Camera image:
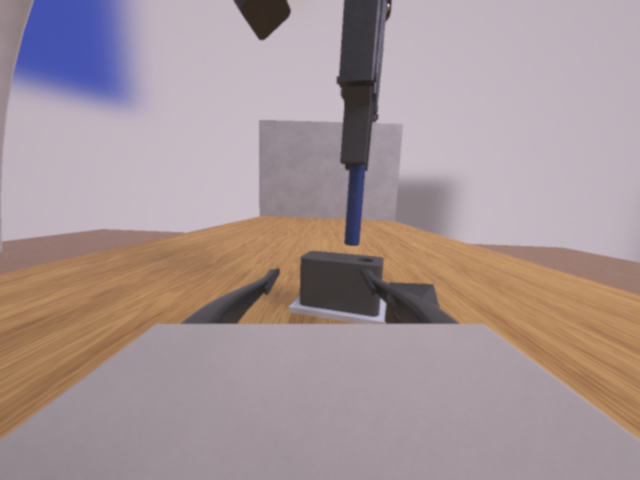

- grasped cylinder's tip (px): (351,245)
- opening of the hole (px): (365,259)
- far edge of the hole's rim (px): (365,258)
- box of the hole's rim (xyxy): [356, 257, 373, 262]
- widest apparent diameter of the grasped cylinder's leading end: 13 px
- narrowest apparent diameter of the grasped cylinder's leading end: 2 px
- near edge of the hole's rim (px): (365,261)
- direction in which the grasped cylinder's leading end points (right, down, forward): [-0.06, 0.99, 0.13]
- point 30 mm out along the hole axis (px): (367,219)
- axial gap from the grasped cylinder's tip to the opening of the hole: 1.0 cm
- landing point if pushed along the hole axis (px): (350,257)

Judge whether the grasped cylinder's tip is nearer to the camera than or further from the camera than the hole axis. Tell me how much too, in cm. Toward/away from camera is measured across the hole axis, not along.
Hard to tell from this view: probably between 0.5 cm nearer and 0.9 cm further. I'd look again from closer, or from another side.
